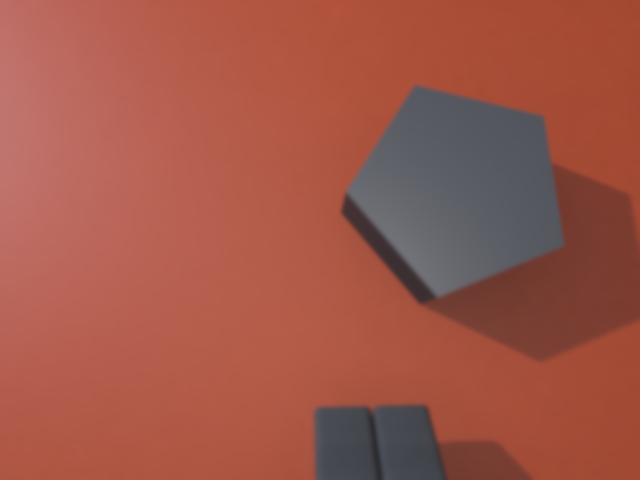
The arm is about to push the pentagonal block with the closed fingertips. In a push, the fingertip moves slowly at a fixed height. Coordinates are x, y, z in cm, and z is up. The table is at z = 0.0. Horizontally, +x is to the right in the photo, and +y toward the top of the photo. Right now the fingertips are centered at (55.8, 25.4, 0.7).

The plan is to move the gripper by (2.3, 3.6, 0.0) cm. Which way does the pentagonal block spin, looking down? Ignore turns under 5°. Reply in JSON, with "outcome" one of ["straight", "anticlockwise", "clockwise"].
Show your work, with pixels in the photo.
The push goes from (370, 421) to (491, 213).
In the photo, it goes mostly up.
The center of mass is at (450, 196).
The push's line passes right of the center of mass.
Pushing up, right of the center of mass, turns it counterclockwise.
Answer: {"outcome": "anticlockwise"}

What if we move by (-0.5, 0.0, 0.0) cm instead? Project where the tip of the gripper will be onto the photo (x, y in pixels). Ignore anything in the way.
(343, 421)
